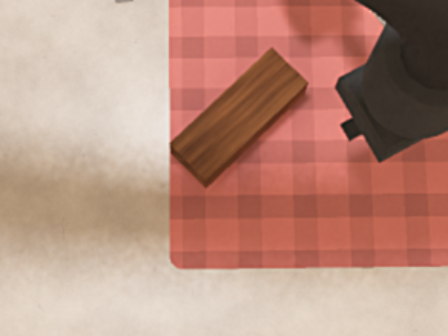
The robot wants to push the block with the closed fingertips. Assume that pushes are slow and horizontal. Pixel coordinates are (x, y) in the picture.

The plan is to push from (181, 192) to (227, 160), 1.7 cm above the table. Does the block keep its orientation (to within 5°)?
No.
